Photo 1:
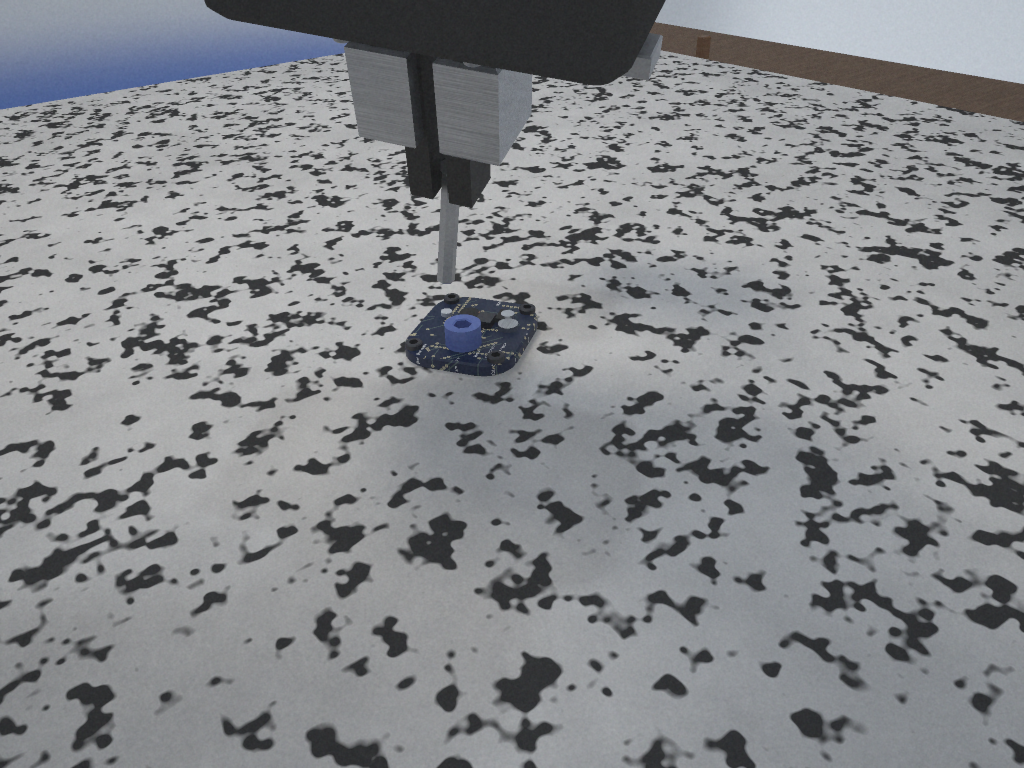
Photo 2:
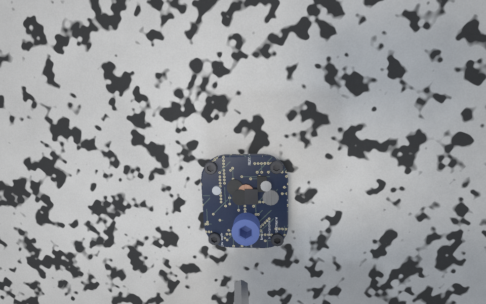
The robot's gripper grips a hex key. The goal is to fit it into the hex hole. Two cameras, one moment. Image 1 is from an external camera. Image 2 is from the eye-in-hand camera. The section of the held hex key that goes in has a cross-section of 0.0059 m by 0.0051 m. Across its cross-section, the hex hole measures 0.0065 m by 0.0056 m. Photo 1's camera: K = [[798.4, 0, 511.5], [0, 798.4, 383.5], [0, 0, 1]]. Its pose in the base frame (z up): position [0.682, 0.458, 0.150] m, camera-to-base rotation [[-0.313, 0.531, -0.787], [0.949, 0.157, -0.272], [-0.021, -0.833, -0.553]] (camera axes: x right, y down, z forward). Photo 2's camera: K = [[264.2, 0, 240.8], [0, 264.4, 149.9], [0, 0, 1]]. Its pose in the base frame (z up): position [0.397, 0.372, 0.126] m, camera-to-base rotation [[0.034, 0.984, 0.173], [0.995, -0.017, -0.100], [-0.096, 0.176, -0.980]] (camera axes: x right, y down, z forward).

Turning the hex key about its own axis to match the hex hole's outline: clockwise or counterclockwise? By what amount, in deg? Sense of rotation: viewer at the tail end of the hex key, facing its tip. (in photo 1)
1° counterclockwise
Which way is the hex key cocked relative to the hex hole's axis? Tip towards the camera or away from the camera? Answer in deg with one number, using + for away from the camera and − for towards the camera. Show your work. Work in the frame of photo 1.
If it were straight, the hex key would be seen about 64° from end-on
It's seen about 63° from end-on
Its tail end leans 64 - 63 = 1° towards the camera, so its tip points away from the camera
Final answer: 1
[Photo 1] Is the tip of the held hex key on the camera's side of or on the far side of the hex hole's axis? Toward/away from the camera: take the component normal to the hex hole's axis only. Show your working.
Photo 1: tip at (445, 280), hex hole at (462, 323)
Photo 2: tip at (241, 285), hex hole at (245, 232)
Let g be the gap along the axis, d the offset away from photo 1's camera, and s the offset to the right in photo 1
s ≈ -4.6 mm
In photo 1 it looks 14.1 mm out along the axis: 0.87 g + 0.49 d = 14.1
In photo 2 it looks 19.7 mm out along the axis: 0.47 g - 0.73 d - 0.5 s = 19.7
Solving: g = 21.7 mm, d = -9.8 mm
Final answer: camera's side
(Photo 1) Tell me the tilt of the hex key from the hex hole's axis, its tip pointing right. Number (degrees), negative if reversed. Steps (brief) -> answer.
Tip at (445, 280)
20 mm back along its center line: (448, 223)
If it were straight, that would be at (441, 223)
The difference has a component of 7.4 px right
At about 3.21 px/mm, that's 7.4 / 3.21 = 2.3 mm
Its tail end leans asin(2.3 / 20) = 7° that way, so its tip points left
Final answer: -7
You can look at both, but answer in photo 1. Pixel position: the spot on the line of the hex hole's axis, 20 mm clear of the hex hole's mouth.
(459, 271)
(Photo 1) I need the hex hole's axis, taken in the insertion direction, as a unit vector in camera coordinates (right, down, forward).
[0.02, 0.83, 0.55]
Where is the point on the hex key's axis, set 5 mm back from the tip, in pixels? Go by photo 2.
(241, 294)
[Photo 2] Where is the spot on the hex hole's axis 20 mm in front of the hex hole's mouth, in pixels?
(241, 257)
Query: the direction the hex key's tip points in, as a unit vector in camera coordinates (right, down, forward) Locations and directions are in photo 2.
[-0.02, -0.15, 0.99]
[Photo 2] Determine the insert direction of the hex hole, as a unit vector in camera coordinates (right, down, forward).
[0.10, -0.18, 0.98]
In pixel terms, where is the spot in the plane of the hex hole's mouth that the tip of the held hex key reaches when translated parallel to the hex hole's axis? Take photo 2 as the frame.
(245, 254)
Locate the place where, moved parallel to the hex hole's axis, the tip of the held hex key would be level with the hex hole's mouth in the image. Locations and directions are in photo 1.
(450, 338)
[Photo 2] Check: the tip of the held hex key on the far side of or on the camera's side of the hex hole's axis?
far side
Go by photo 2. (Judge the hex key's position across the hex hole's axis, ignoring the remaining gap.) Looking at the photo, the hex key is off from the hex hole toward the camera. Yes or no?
No
